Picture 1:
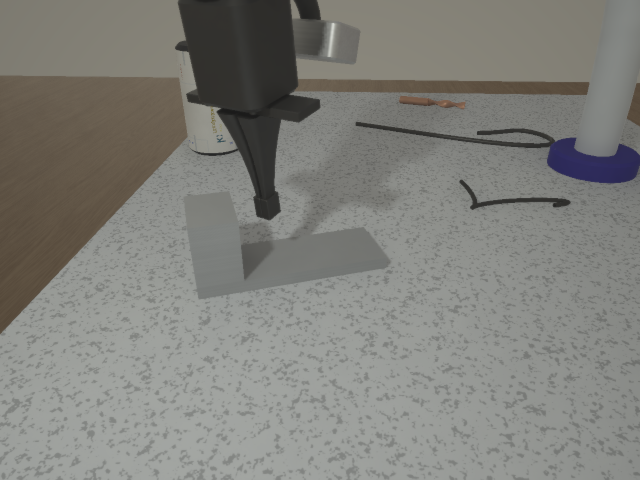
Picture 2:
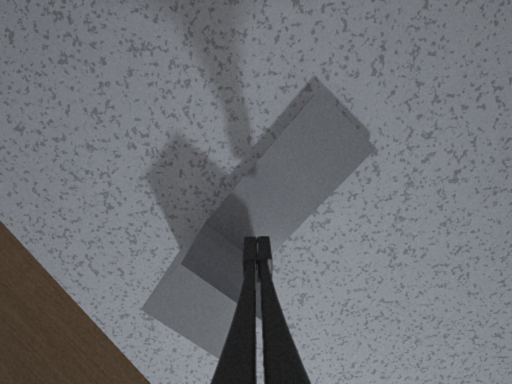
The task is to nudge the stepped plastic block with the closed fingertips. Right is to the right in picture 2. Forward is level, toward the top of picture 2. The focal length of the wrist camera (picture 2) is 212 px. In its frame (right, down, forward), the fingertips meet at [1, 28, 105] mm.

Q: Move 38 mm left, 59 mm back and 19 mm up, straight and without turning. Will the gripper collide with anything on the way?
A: Yes
